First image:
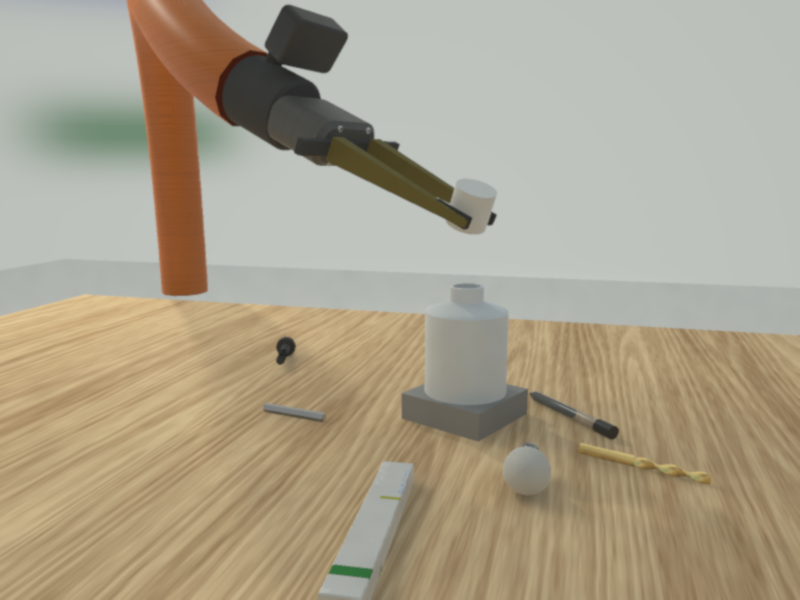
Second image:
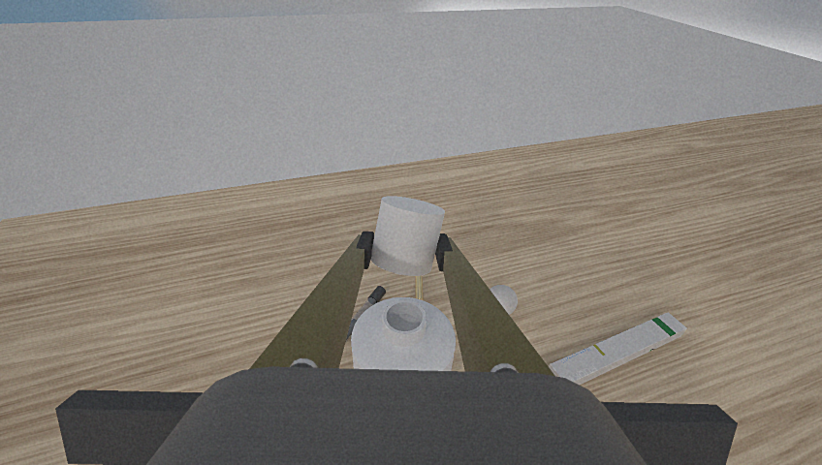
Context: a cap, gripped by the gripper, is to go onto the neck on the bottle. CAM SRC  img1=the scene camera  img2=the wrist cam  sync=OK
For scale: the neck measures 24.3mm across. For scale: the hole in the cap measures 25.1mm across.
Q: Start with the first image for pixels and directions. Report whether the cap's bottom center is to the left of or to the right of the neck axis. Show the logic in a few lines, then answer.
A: Bottom at (465, 224), neck at (466, 285)
Gap along the axis ≈ 43.6 mm
Pushed straight on, it lands at (464, 284)
Its miss has a component of 2.6 px to the left
Scale that way ≈ 1.4 px/mm
Offset = 2.6 / 1.4 = 1.9 mm
=> Left
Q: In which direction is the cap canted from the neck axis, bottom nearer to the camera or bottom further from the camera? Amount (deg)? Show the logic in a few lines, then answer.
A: If it were straight, the cap would be seen about 85° from end-on
It's seen about 65° from end-on
Its top leans 85 - 65 = 20° nearer to the camera, so its bottom points further from the camera
=> Further, 20 deg
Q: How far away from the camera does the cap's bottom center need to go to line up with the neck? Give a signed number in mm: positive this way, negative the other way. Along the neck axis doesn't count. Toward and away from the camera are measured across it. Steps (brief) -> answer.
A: The first image: bottom at (465, 224), neck at (466, 285)
The second image: bottom at (400, 263), neck at (404, 316)
Let g be the gap along the axis, d the offset away from the first image's camera, and s the offset to the right in the first image
s ≈ -1.8 mm
In the first image it looks 43.7 mm out along the axis: 0.98 g + 0.17 d = 43.7
In the second image it looks -2.8 mm across the axis (right is positive): -0.86 d - 0.51 s = -2.8
Solving: g = 43.8 mm, d = 4.3 mm
=> -4.3
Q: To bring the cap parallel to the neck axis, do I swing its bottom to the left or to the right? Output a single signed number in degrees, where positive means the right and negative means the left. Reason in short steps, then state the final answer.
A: Bottom at (465, 224)
20 mm back along its center line: (473, 199)
If it were straight, that would be at (465, 196)
The difference has a component of 7.4 px to the right
At about 1.44 px/mm, that's 7.4 / 1.44 = 5.1 mm
Its top leans asin(5.1 / 20) = 15° that way, so its bottom points to the left
=> +15
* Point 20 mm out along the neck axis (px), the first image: (467, 258)
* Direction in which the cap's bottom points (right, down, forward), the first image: [-0.21, 0.81, 0.54]
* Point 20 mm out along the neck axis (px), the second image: (405, 291)
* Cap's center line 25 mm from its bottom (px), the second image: (411, 212)
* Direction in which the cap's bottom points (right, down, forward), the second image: [-0.20, 0.94, 0.27]
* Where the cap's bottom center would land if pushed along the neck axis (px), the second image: (399, 321)
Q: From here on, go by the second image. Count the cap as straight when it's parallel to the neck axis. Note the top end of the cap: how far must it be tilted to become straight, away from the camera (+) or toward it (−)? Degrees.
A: -24°
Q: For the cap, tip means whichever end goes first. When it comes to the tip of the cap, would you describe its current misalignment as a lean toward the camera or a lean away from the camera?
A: Toward
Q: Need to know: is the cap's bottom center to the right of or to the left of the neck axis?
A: Left
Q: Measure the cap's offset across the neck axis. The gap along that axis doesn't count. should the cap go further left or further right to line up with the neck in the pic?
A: further right
